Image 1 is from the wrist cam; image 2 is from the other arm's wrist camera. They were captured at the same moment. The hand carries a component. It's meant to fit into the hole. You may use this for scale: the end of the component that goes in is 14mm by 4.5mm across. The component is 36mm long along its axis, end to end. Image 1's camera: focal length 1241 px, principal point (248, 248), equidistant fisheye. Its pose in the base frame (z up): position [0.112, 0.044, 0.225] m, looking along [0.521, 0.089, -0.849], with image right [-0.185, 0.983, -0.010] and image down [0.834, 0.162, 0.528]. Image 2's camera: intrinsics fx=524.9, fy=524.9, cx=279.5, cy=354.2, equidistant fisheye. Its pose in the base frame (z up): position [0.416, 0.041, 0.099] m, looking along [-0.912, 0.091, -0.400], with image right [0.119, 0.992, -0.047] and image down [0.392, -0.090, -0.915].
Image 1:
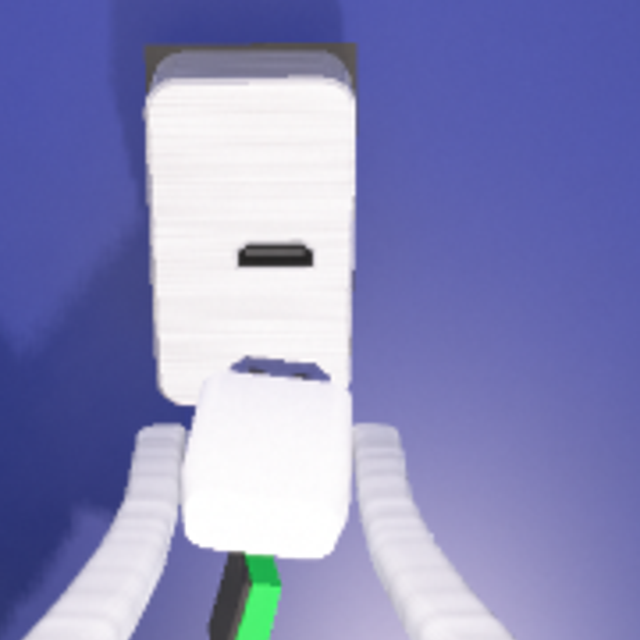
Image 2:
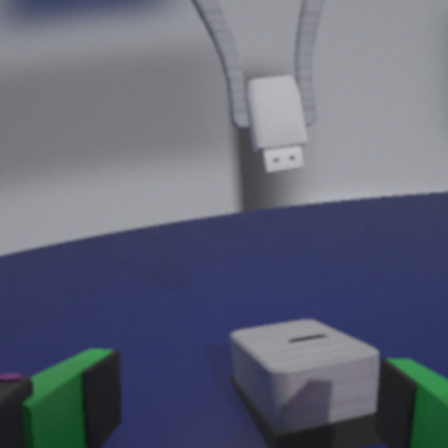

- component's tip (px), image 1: (280, 372)
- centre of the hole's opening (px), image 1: (275, 254)
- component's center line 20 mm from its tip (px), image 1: (270, 450)
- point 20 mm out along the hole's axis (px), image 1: (276, 299)
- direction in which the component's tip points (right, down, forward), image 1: [0.08, -0.40, 0.91]
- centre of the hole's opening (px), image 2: (307, 338)
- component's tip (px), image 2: (284, 170)
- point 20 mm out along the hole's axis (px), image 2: (302, 285)
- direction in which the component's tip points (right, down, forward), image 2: [0.16, 0.94, 0.29]
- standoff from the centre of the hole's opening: 63.5 mm
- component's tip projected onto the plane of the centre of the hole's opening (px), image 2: (299, 333)
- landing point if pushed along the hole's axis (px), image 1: (276, 208)
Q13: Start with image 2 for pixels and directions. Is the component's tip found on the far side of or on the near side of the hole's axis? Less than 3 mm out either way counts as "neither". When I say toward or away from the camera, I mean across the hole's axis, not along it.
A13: far side
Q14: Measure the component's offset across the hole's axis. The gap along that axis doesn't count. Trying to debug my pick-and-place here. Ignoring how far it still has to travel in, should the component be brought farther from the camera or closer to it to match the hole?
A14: Closer
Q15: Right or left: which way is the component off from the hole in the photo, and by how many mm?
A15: Left, 2.8 mm
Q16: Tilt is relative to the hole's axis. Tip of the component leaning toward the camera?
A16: No
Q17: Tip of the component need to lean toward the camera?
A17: Yes
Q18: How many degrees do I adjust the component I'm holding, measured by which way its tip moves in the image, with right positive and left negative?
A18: -4°
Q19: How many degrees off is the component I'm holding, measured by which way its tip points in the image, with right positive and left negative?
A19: 4°
